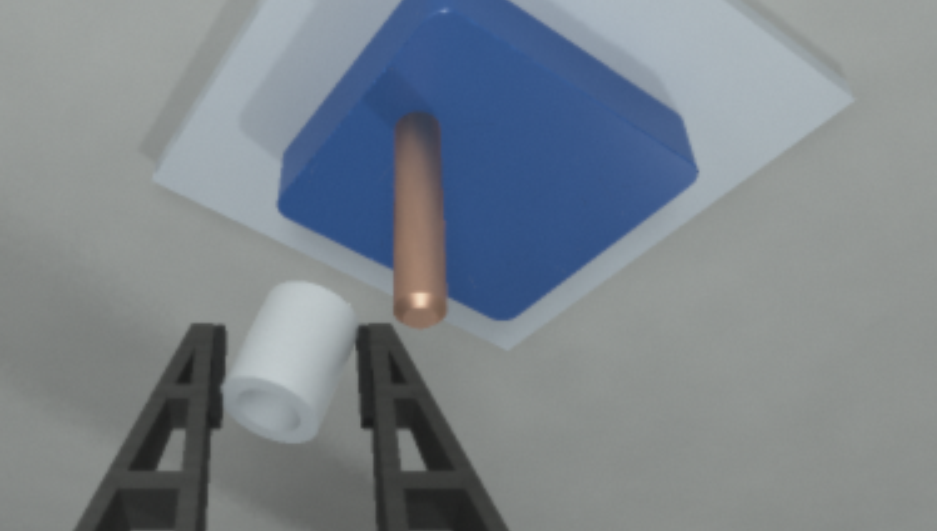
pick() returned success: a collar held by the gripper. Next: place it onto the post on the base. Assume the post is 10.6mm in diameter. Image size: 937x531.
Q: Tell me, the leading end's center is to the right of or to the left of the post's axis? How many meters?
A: 0.0198 m left

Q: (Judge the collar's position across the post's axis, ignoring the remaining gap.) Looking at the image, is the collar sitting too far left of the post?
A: Yes

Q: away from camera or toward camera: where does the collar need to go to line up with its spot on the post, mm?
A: away from camera, 15.1 mm

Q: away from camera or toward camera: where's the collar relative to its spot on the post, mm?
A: toward camera, 15.1 mm

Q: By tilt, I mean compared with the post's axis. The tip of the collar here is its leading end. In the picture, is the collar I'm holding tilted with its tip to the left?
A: No

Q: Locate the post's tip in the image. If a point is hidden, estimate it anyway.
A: (420, 318)

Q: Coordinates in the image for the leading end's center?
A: (313, 315)

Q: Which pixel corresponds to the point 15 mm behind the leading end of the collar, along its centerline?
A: (282, 380)

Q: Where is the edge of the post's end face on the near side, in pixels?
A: (421, 307)

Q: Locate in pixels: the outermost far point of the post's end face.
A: (419, 328)

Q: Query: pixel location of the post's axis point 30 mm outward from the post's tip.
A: (422, 449)

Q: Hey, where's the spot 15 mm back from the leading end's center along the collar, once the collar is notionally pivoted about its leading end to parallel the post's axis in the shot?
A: (307, 384)

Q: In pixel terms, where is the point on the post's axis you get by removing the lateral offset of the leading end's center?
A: (421, 370)

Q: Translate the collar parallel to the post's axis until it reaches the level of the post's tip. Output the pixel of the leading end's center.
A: (317, 262)
